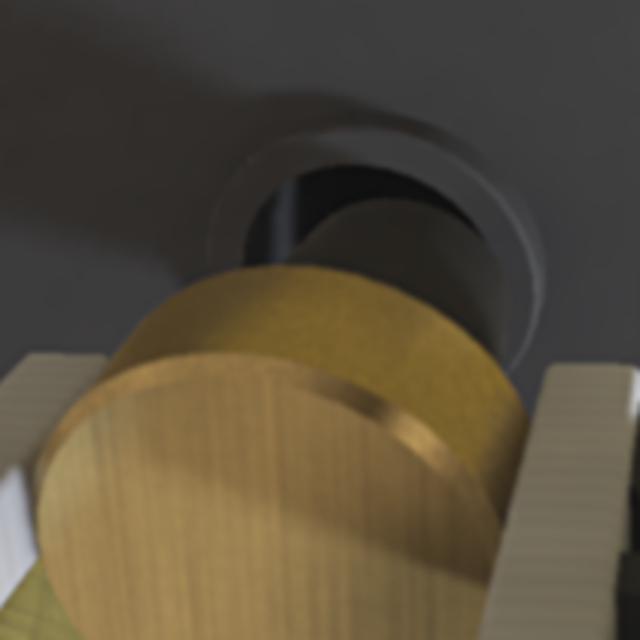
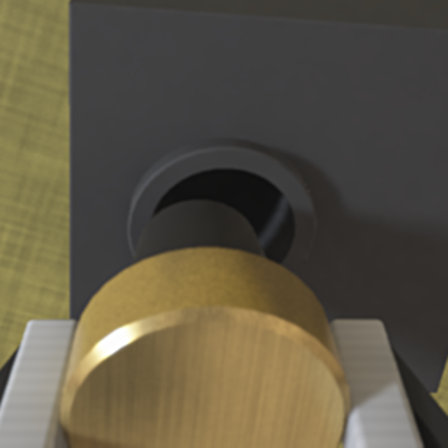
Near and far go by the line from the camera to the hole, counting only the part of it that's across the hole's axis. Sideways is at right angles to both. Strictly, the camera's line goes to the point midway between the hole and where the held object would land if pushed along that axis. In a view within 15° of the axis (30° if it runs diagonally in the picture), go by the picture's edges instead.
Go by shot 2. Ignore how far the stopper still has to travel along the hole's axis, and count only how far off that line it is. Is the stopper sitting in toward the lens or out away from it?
out
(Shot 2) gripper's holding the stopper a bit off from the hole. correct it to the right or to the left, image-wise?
to the right
